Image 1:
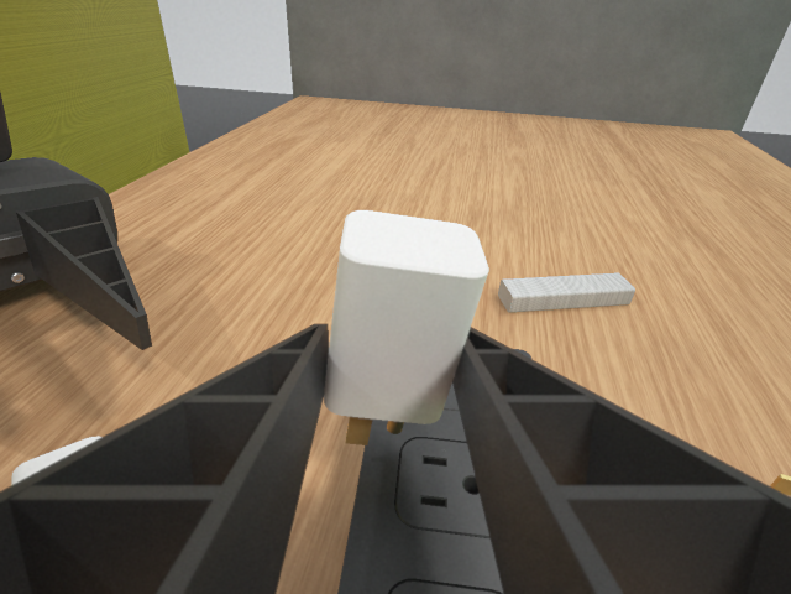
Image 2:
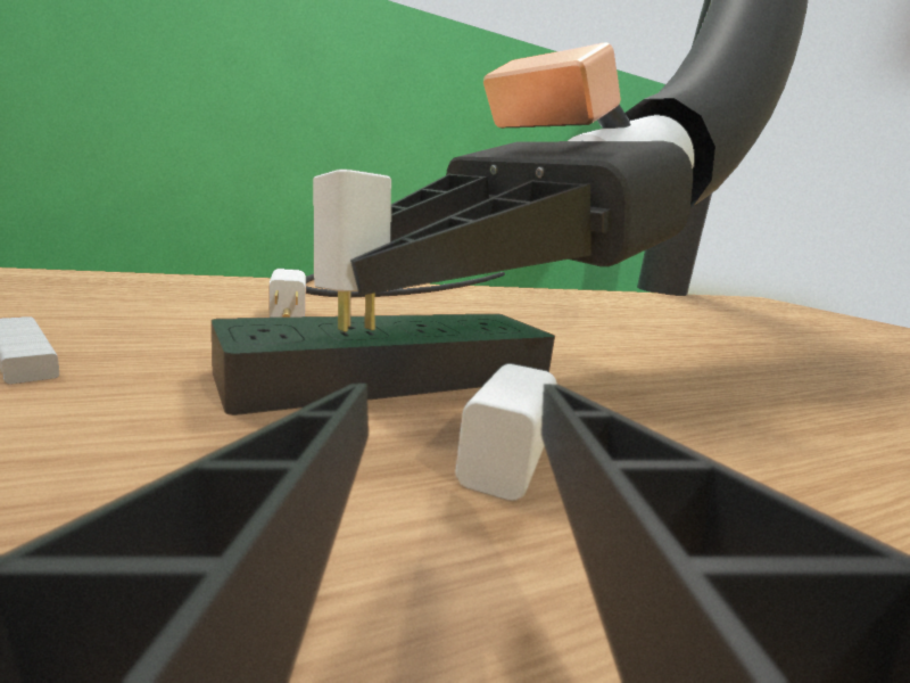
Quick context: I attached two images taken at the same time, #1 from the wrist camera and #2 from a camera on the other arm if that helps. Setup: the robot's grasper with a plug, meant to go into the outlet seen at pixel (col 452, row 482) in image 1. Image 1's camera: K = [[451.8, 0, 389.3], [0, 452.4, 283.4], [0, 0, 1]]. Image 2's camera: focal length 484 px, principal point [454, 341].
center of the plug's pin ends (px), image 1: [374, 426]
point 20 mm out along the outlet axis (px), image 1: [460, 437]
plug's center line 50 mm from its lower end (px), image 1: [403, 290]
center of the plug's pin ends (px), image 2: [351, 328]
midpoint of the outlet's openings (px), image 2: [353, 330]
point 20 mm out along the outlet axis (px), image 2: [355, 290]
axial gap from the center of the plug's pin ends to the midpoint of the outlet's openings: 8 mm
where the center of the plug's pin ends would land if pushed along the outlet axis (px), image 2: [350, 345]
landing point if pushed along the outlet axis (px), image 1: [374, 443]
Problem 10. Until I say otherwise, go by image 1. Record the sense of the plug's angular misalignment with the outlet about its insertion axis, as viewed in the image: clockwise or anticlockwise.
anticlockwise
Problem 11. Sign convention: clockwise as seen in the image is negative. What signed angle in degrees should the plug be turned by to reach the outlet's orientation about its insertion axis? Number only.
-6
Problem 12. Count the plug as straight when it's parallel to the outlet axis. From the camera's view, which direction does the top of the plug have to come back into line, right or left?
Left
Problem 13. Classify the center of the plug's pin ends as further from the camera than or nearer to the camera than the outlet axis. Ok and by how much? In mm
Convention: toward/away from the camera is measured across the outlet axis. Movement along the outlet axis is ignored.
further, 10 mm
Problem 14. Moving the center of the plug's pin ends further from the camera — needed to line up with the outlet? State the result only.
no
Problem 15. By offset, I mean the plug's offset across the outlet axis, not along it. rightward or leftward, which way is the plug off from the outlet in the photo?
leftward
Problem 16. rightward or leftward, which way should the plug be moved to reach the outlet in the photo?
rightward
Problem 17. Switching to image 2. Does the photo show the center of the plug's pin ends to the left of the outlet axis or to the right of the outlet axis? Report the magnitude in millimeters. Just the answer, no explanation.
left, 1 mm
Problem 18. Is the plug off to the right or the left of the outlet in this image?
The left
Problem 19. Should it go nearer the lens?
No
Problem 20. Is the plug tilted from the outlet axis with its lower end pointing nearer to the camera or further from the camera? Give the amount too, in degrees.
nearer, 6°
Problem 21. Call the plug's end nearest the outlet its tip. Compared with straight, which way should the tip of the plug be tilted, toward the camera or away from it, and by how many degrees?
Away from the camera, 6°
